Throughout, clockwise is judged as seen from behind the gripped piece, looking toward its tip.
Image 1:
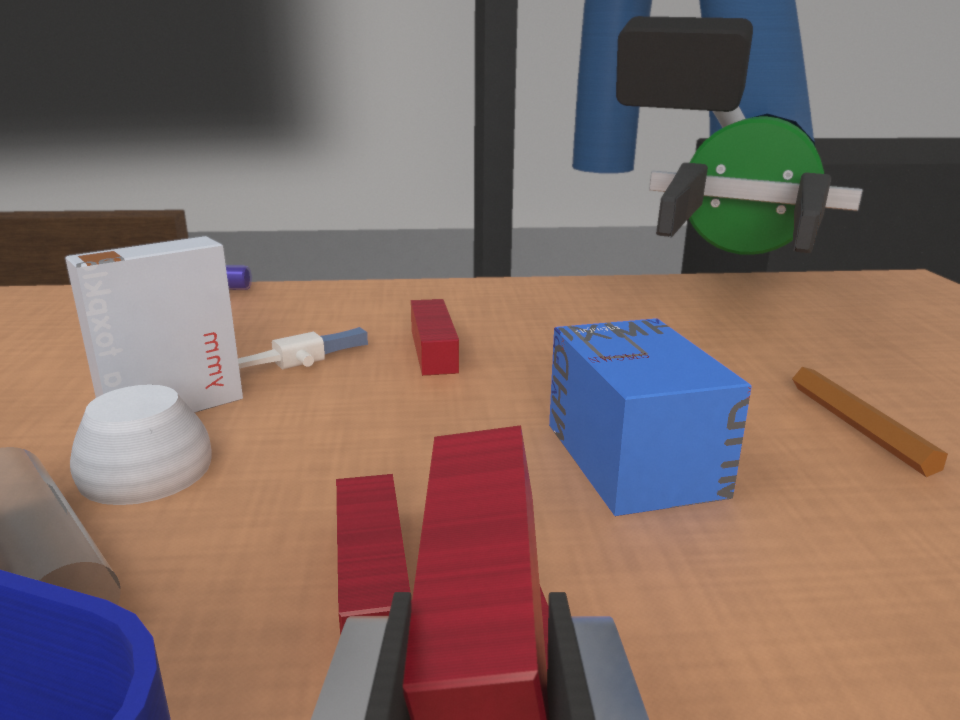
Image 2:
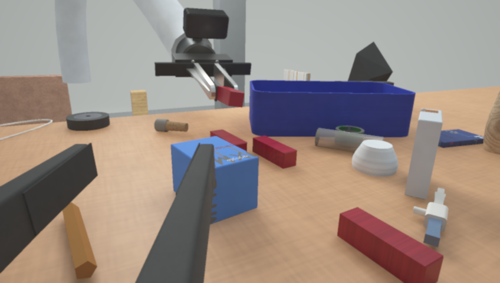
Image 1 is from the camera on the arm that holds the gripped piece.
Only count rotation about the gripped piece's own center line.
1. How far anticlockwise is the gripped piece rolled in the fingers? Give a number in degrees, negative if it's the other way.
9
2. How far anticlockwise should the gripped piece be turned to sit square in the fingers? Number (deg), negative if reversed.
-9
